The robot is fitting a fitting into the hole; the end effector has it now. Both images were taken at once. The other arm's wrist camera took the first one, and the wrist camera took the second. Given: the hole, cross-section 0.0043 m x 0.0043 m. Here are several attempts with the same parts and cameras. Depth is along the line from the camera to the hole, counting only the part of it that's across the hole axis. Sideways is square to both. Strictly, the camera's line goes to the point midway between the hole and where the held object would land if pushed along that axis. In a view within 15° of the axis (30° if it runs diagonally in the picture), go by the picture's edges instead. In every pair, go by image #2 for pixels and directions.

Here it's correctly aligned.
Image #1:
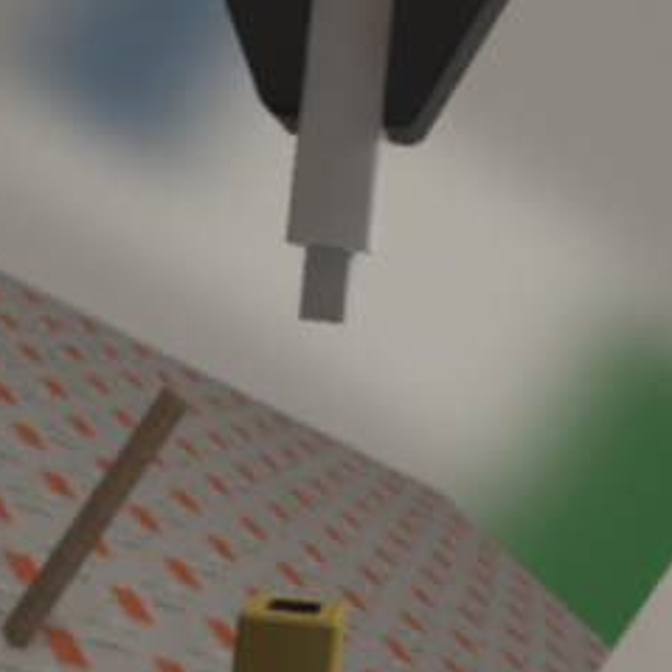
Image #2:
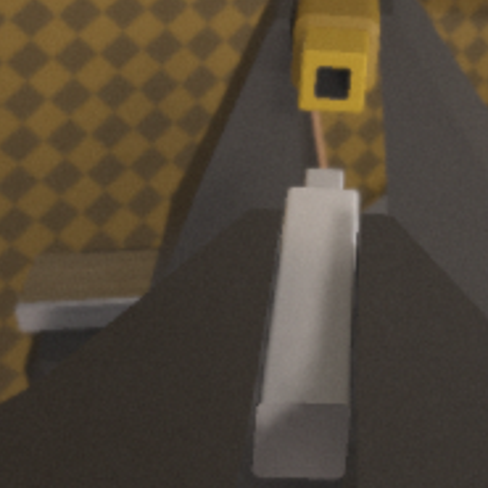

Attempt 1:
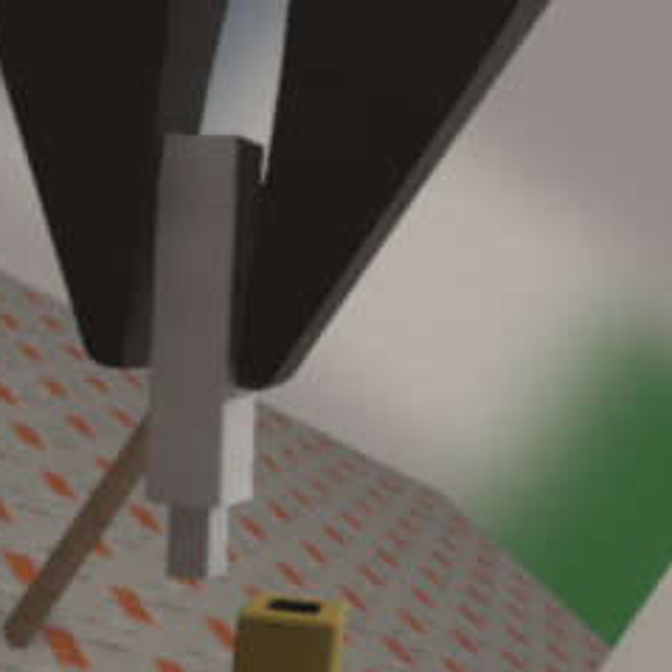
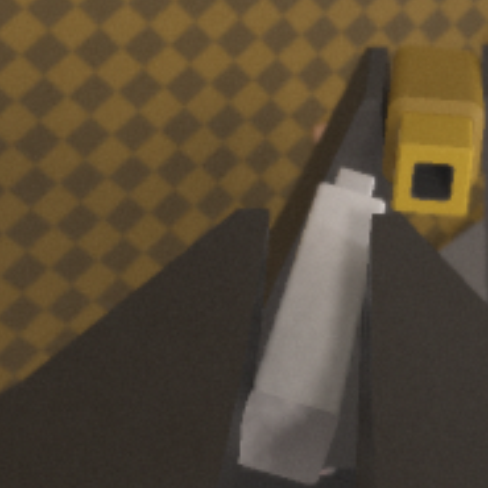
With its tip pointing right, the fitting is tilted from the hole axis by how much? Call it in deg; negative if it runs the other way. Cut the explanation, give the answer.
3.9

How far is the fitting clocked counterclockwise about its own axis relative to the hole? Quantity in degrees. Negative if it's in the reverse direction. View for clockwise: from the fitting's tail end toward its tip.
-11.6

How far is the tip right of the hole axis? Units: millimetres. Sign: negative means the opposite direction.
-8.6

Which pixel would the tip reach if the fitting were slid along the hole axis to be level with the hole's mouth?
(354, 178)

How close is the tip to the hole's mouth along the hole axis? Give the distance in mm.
1.9 mm

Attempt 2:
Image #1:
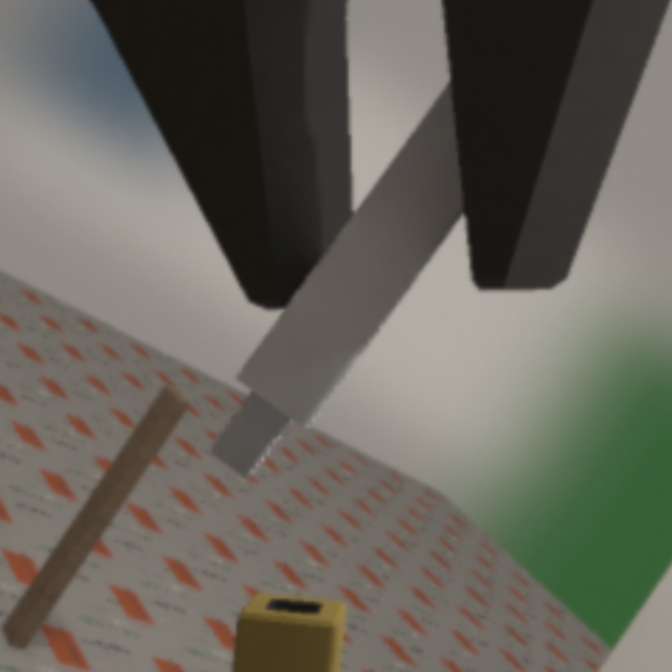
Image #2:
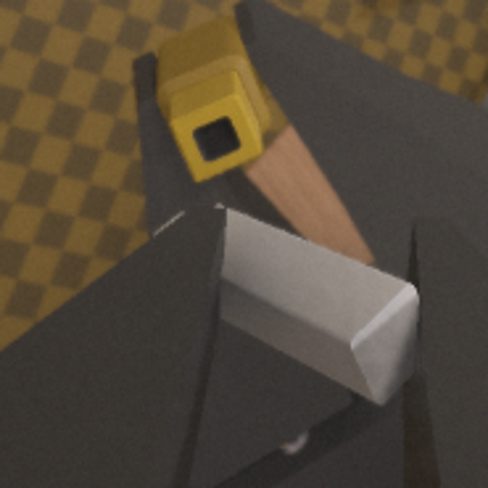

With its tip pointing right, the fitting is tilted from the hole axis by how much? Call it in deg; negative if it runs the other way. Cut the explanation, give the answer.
-28.3

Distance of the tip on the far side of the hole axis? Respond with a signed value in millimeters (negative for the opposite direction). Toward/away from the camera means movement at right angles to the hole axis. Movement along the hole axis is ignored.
4.8

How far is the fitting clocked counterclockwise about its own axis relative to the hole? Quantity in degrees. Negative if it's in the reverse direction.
1.9

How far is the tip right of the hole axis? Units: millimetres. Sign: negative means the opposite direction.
-4.9

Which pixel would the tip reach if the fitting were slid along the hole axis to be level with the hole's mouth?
(174, 183)

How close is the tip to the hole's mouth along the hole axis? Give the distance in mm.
12.0 mm

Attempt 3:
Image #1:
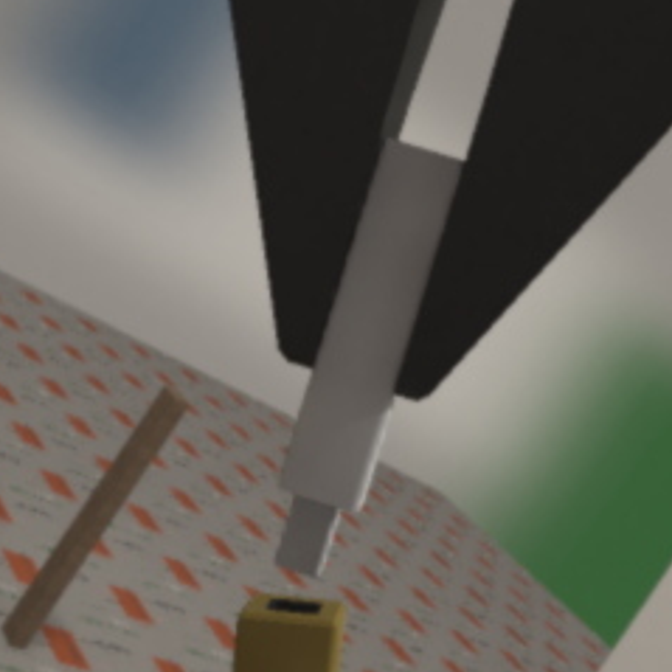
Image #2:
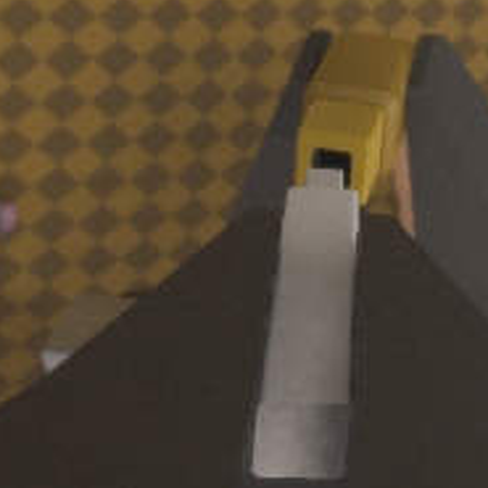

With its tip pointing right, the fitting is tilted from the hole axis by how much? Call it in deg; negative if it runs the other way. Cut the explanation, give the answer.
-10.2

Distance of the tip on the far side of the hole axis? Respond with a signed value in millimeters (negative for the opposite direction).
0.1

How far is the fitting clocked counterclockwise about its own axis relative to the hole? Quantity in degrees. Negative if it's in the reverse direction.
0.0

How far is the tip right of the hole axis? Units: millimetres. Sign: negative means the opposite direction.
0.0

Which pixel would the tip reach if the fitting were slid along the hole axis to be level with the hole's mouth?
(331, 168)

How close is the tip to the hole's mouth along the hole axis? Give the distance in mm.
3.3 mm
